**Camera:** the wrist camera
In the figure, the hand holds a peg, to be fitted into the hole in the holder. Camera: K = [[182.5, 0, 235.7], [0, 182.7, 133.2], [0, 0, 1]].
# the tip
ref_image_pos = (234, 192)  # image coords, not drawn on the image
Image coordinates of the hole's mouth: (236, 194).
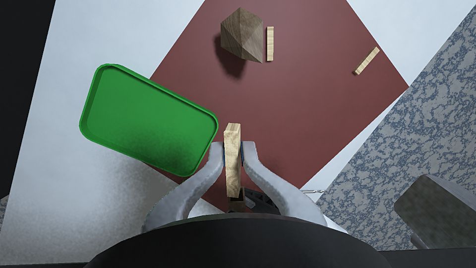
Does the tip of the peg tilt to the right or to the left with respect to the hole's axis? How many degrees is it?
0°
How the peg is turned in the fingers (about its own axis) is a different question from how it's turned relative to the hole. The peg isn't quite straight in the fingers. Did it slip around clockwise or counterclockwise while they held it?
It slipped around clockwise, 11 degrees.
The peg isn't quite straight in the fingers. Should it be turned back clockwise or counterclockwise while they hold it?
It should be turned back counterclockwise, 11 degrees.
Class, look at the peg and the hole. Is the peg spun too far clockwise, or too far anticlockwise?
clockwise
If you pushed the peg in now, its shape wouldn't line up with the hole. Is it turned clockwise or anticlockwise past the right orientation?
It's turned clockwise past it.
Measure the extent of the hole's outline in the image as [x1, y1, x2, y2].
[230, 187, 243, 201]
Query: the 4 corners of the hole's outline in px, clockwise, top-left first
(230, 188), (242, 187), (243, 200), (230, 201)
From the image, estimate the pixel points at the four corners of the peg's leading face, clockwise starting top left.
(230, 186), (239, 187), (237, 197), (228, 196)
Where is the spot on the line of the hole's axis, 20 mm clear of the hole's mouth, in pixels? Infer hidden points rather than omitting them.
(236, 171)
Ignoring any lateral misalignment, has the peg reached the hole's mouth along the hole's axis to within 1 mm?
No
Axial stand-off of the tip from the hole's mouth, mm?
2.9 mm
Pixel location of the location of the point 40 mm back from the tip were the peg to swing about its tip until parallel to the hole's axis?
(232, 140)
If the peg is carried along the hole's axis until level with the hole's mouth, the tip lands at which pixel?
(234, 195)
